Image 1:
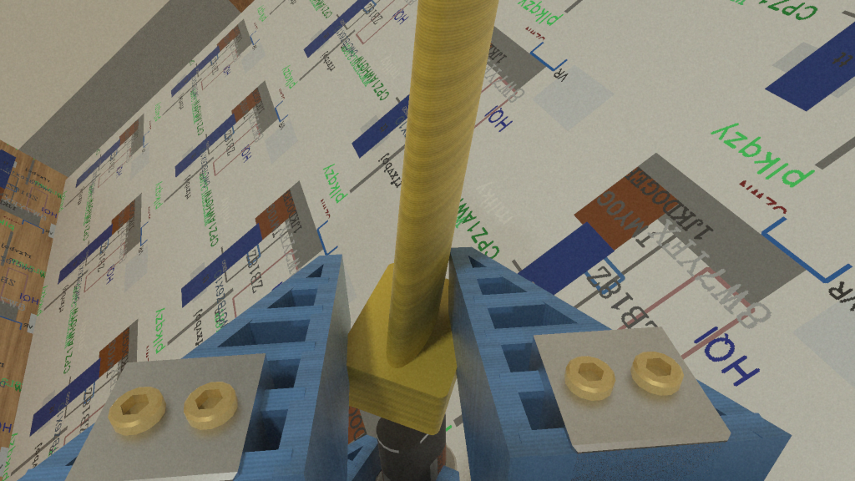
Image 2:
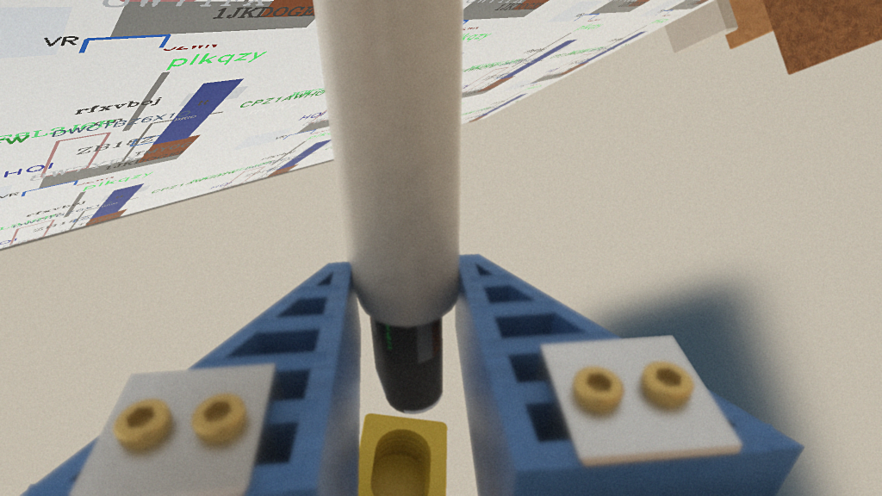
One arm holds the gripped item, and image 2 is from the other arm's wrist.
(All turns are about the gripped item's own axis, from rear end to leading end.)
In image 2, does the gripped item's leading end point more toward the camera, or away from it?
toward

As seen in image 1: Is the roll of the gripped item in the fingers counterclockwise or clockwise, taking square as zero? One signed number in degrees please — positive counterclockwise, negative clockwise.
-23

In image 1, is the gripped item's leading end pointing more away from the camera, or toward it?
away
